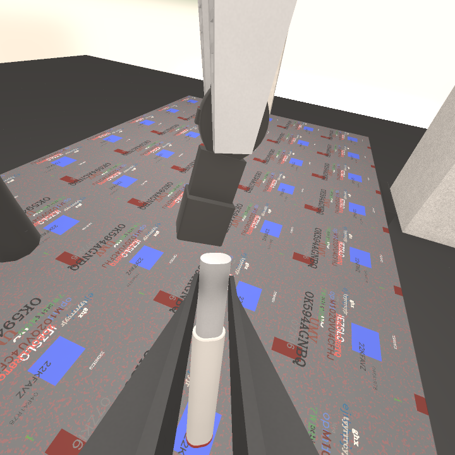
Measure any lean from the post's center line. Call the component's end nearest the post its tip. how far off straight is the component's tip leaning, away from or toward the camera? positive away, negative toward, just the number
+5°
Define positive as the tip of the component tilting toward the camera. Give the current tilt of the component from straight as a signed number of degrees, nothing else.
-5
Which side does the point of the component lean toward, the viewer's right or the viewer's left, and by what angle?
The viewer's left, 12°
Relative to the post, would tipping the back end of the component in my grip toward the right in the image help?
No
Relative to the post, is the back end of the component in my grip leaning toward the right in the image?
Yes
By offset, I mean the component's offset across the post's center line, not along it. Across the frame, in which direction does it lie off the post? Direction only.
left
